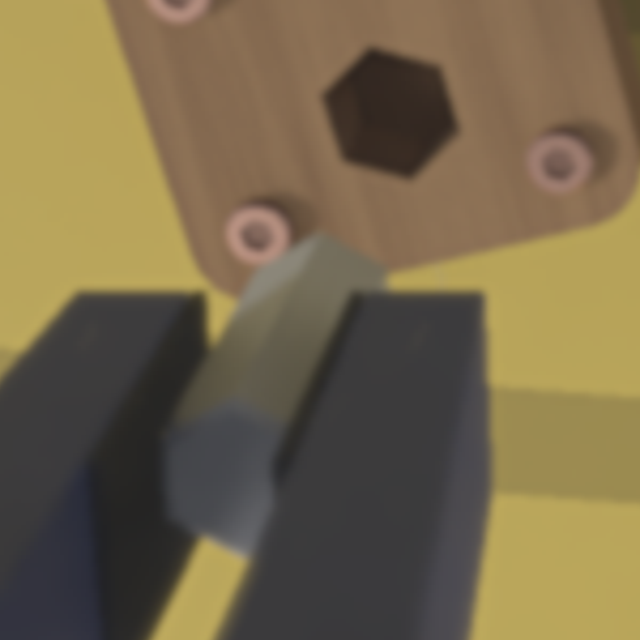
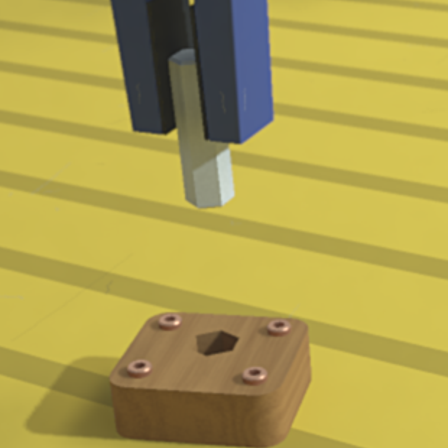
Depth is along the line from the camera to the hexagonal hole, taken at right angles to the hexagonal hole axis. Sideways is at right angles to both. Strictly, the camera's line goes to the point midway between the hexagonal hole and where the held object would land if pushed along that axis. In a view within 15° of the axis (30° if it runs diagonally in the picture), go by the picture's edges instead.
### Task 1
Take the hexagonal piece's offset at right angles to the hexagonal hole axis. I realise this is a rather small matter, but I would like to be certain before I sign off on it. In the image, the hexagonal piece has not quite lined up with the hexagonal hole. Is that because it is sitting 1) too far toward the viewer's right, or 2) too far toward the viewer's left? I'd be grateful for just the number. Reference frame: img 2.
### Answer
1
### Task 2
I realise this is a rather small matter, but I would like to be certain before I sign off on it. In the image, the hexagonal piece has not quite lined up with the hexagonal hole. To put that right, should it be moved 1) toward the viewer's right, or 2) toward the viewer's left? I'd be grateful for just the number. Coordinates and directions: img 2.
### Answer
2
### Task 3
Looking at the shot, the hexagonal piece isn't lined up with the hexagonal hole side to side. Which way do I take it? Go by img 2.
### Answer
Left
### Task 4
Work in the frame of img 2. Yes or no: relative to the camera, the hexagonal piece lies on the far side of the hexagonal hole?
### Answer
Yes
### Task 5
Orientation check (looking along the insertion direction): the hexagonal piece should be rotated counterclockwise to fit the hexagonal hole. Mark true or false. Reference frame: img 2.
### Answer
True
